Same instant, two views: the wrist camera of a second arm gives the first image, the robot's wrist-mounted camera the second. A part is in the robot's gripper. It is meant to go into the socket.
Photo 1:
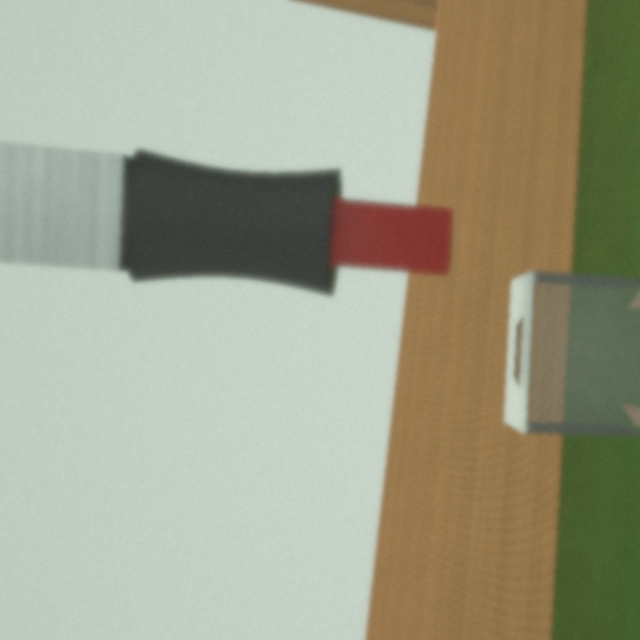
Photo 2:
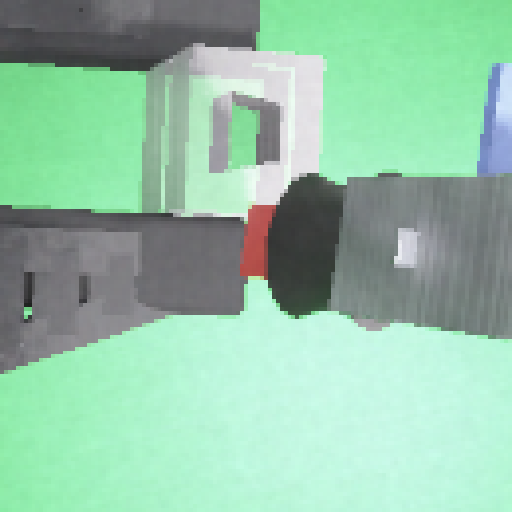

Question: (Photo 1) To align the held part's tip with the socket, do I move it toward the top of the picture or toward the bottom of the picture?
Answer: Down
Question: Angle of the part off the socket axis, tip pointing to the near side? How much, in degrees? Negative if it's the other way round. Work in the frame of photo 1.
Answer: 7
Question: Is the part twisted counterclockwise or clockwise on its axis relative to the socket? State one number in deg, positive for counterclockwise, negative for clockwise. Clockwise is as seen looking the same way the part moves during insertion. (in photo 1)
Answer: -5
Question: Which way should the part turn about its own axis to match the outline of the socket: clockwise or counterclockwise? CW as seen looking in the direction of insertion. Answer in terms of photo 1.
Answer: Counterclockwise
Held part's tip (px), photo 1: (451, 242)
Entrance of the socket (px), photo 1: (517, 351)
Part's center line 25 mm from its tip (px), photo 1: (82, 211)
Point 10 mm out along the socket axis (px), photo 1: (380, 344)
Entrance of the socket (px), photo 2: (255, 132)
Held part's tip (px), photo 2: (264, 242)
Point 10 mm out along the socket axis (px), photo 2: (286, 123)
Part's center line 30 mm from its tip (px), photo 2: (442, 255)
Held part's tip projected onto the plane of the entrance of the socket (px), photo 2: (248, 242)
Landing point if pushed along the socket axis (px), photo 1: (523, 248)
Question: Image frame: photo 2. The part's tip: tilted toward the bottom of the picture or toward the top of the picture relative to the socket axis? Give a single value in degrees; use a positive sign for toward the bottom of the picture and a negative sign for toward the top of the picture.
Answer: -1
